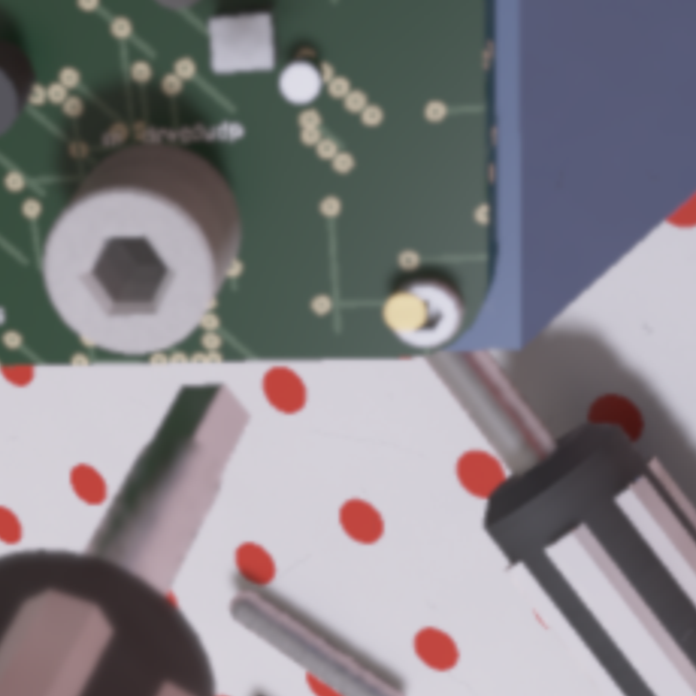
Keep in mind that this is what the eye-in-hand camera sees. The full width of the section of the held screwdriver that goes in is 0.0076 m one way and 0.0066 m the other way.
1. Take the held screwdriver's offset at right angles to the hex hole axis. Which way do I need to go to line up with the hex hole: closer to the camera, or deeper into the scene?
Deeper into the scene.

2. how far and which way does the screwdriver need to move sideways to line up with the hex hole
13 mm left

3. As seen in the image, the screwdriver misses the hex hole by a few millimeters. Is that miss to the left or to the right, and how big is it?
To the right, 13 mm
